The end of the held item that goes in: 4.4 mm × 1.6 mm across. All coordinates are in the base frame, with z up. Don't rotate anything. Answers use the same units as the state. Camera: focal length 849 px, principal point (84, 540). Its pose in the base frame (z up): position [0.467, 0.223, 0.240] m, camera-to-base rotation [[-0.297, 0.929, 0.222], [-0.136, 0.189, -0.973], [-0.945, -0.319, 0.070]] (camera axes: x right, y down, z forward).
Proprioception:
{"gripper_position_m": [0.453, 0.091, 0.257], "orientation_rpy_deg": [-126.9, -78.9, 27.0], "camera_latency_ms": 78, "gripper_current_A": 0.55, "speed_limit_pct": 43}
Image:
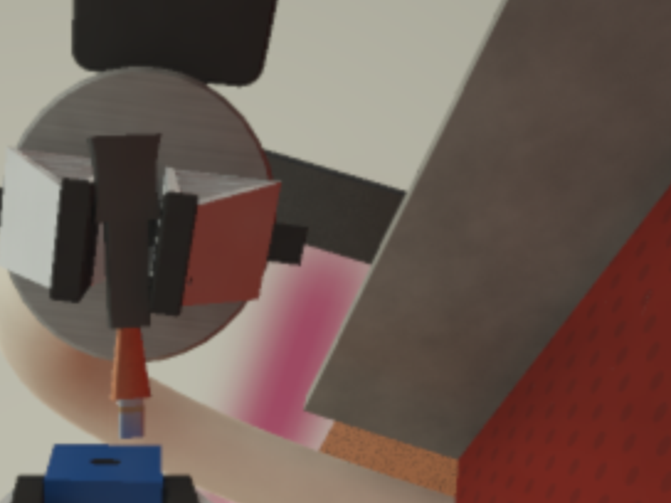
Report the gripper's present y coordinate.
0.091

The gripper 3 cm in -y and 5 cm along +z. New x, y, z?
[0.453, 0.061, 0.307]

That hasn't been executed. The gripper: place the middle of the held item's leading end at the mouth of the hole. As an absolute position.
[0.457, 0.099, 0.259]
